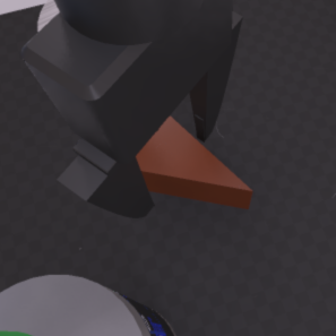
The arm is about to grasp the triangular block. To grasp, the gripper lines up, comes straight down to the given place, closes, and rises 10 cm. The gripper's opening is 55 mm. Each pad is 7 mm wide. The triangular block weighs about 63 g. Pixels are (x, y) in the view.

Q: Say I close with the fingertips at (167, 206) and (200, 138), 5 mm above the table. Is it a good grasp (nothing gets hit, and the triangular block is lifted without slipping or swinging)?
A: Yes
